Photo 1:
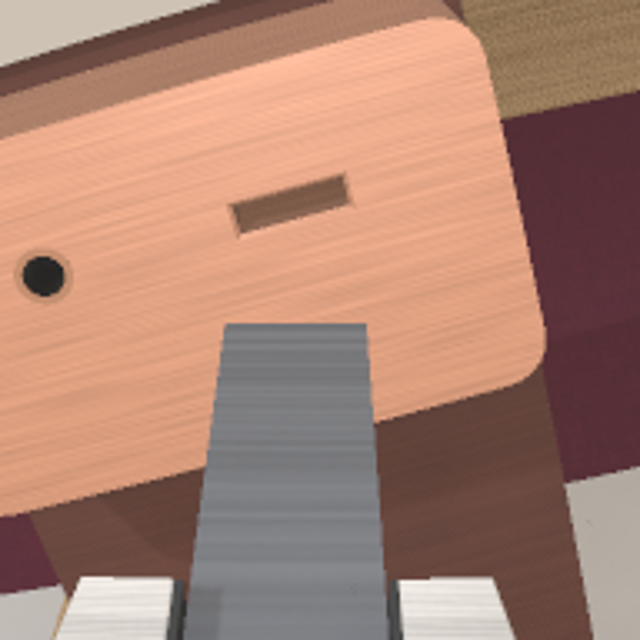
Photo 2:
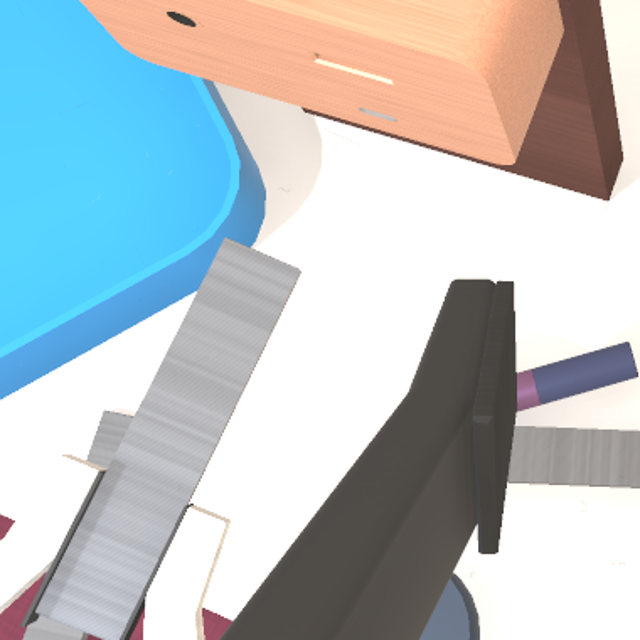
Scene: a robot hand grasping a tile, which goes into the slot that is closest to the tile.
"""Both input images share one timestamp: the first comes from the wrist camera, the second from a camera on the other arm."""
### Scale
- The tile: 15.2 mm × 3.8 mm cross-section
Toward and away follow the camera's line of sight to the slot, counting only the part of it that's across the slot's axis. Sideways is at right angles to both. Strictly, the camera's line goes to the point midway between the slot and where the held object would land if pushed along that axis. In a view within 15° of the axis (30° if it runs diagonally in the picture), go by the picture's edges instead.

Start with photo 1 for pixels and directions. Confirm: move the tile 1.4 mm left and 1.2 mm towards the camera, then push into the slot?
Not yet. That move goes the wrong way. Swing the tile's rear end 4° right and 4° towards the camera, pivoting on its tip. Turn it 15° counterclockwise, as seen from its rear end. Move the tile 1.4 mm right and 1.2 mm towards the camera. Then slide it straight in.
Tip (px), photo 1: (295, 337)
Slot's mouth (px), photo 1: (291, 206)
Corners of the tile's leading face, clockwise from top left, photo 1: (225, 321), (366, 321), (365, 352), (226, 352)
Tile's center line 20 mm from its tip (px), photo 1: (292, 440)
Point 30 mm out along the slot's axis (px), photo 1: (302, 289)
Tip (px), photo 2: (264, 254)
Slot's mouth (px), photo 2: (350, 67)
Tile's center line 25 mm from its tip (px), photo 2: (202, 378)
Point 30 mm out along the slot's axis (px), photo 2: (291, 206)
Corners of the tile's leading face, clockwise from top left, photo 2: (225, 236), (301, 269), (302, 271), (227, 239)
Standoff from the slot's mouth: 40.1 mm
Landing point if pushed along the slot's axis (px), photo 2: (344, 67)
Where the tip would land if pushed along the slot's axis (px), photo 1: (282, 216)

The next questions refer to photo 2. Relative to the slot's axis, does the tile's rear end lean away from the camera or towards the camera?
Away
